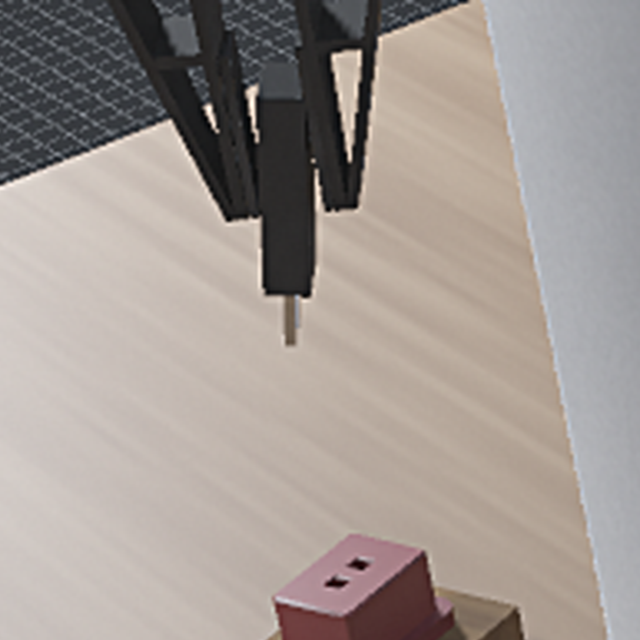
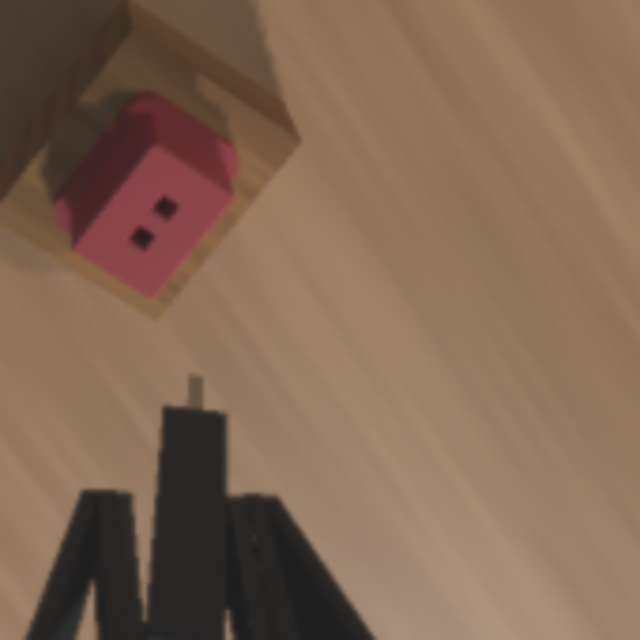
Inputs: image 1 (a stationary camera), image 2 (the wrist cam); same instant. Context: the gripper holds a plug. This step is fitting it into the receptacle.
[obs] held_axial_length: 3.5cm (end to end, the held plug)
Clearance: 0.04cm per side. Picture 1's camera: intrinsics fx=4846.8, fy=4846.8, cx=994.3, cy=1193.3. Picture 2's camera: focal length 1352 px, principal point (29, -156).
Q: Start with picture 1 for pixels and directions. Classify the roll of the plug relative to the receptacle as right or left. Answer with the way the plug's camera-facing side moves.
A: Right
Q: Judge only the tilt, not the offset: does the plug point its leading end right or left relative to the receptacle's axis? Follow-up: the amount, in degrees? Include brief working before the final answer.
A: Leading end at (292, 334)
30 mm back along its center line: (284, 119)
If it were straight, that would be at (247, 122)
The difference has a component of 36.7 px right
At about 7.99 px/mm, that's 36.7 / 7.99 = 4.6 mm
Its rear end leans asin(4.6 / 30) = 9° that way, so its leading end points left
Final answer: 9° left
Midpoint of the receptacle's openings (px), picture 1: (349, 572)
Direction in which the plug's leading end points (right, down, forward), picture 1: [-0.05, 0.80, 0.60]
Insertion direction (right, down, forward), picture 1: [0.10, 0.78, 0.61]
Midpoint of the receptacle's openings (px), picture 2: (153, 223)
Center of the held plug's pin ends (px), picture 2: (194, 404)
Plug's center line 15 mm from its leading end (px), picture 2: (189, 509)
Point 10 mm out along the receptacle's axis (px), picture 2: (160, 265)
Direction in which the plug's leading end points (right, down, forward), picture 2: [0.15, -0.24, 0.96]
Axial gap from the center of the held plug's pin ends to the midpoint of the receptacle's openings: 35.9 mm
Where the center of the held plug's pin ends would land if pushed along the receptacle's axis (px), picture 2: (159, 224)
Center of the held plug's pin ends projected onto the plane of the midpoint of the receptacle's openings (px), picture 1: (343, 572)
